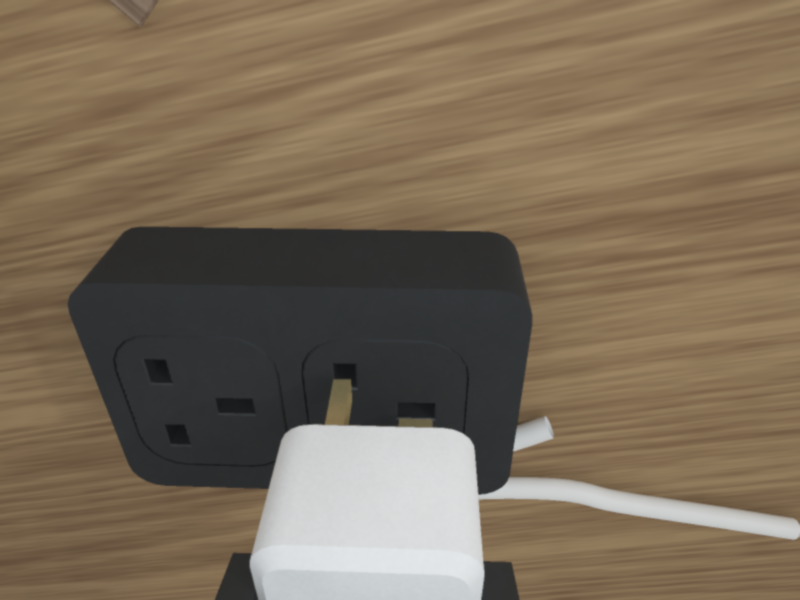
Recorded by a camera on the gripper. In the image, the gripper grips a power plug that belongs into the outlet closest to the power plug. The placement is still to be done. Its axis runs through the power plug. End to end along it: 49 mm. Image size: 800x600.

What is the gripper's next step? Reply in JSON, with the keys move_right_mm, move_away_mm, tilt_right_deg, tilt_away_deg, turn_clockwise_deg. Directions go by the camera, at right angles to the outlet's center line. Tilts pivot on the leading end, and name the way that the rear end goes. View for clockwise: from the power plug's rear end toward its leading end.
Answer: {"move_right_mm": 0.0, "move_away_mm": -0.2, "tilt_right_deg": 0, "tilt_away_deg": 0, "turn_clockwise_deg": 0}
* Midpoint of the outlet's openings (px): (385, 410)
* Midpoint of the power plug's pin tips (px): (384, 422)
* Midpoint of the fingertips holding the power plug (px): (372, 578)
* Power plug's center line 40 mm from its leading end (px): (372, 578)
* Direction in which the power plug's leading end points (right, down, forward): [0.04, -0.57, 0.82]
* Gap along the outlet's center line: 3.7 mm
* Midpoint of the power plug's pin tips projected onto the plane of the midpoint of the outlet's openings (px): (385, 411)
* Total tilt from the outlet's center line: 0 degrees
